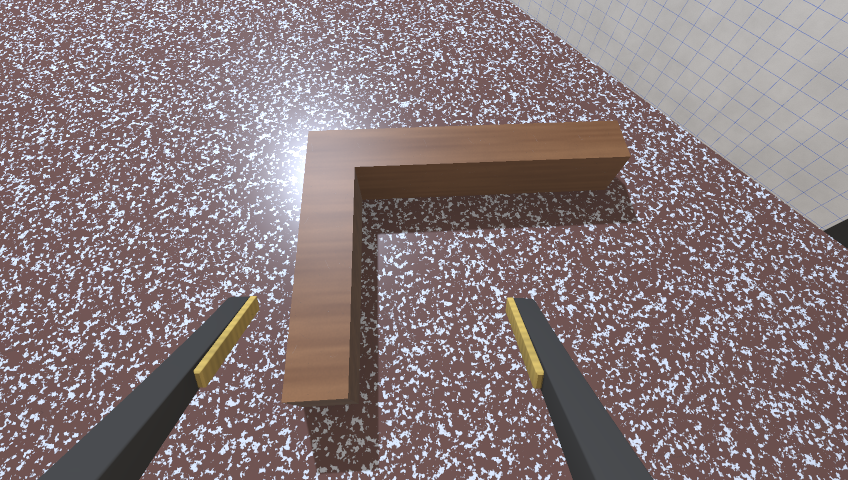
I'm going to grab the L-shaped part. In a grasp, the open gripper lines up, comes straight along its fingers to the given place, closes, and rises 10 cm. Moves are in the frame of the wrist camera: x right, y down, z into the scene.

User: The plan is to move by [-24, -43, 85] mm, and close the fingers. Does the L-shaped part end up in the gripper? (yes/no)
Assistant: yes

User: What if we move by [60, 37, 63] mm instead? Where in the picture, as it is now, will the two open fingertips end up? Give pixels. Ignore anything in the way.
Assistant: [456, 363] and [610, 363]
